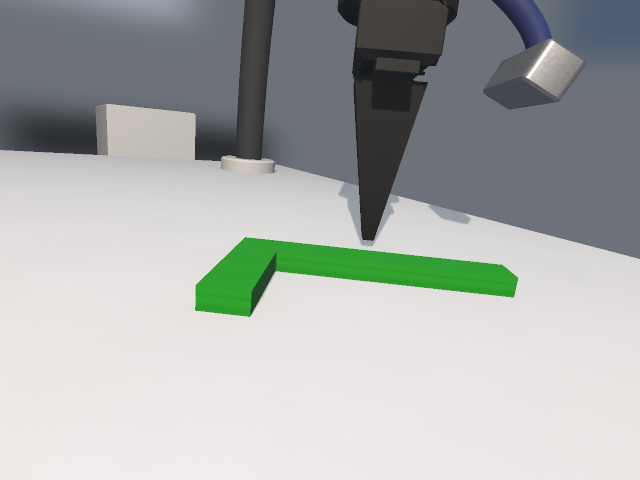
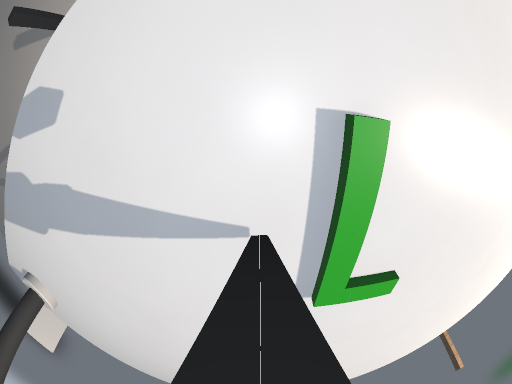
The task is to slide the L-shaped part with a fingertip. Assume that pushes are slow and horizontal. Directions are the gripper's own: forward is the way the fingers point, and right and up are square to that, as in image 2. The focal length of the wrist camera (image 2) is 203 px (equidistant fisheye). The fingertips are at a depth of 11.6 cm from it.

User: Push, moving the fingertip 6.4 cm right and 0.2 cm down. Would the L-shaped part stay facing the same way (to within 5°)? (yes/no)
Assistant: no
